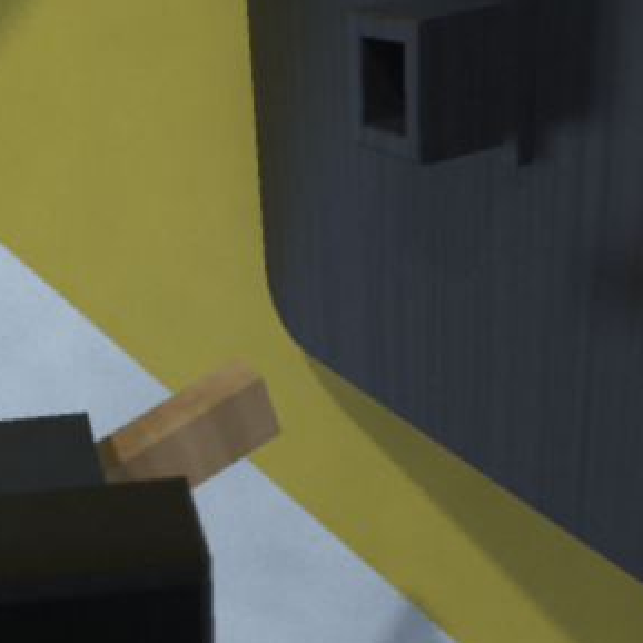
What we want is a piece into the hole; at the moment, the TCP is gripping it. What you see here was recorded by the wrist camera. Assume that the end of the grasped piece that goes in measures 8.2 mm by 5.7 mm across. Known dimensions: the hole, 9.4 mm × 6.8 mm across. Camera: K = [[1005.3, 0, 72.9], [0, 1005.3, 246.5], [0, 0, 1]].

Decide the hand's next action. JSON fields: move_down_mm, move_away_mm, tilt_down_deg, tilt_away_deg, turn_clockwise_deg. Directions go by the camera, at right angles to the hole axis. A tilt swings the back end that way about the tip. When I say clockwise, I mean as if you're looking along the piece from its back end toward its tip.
{"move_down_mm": -28.6, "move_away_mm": -19.1, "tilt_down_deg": -14, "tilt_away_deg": -5, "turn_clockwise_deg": 0}
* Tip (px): (258, 394)
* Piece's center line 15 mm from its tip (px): (150, 462)
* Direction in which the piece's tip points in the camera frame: [0.85, -0.47, 0.22]
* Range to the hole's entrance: 11.0 cm
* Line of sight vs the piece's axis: 73°
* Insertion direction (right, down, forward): [0.93, -0.24, 0.29]
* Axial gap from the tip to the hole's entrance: 14.4 mm
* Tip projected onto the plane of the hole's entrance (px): (364, 360)
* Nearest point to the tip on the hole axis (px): (260, 115)
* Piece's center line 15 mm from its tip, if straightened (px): (141, 433)
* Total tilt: 14°
